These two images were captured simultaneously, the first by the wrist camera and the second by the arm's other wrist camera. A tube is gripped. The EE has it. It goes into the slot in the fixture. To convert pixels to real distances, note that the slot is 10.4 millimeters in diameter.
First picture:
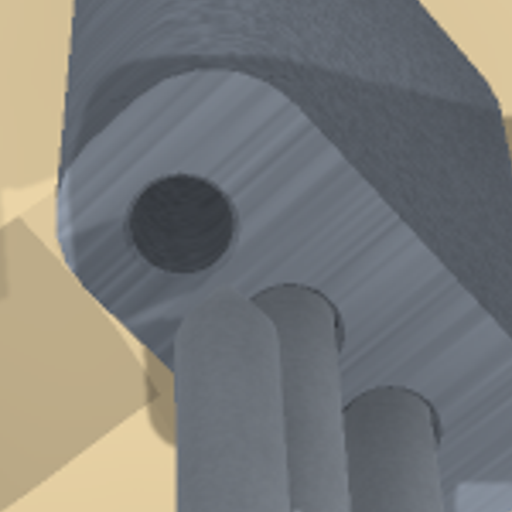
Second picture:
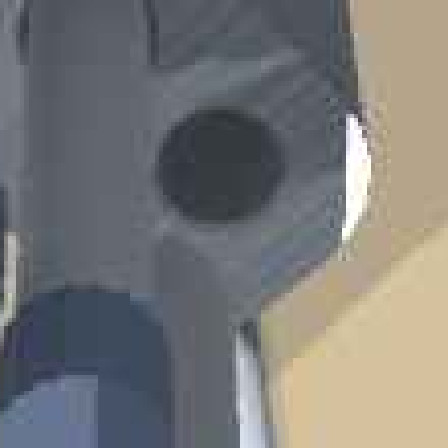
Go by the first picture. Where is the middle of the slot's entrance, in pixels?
(181, 228)
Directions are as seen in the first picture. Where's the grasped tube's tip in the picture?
(225, 296)
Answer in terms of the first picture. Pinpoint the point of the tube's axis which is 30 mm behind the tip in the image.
(231, 477)
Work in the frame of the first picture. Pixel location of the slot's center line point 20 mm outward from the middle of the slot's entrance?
(180, 332)
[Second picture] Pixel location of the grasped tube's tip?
(171, 247)
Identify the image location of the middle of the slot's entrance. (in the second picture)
(219, 172)
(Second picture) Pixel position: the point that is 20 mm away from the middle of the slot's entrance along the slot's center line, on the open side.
(226, 300)
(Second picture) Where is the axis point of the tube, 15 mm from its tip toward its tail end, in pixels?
(172, 345)
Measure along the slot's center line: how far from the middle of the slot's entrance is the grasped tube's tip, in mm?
13 mm
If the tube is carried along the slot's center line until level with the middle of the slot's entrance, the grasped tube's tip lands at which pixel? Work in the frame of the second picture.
(169, 168)
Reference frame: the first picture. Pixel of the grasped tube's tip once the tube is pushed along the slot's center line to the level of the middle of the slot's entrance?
(224, 232)
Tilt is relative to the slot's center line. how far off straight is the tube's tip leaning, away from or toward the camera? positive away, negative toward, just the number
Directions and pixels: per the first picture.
-2°
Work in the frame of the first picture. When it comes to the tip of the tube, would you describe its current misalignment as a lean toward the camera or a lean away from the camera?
Toward
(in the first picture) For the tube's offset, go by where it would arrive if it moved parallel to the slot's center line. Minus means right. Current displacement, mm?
-4 mm
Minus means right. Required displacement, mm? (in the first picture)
4 mm
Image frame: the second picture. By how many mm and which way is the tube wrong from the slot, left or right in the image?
4 mm left
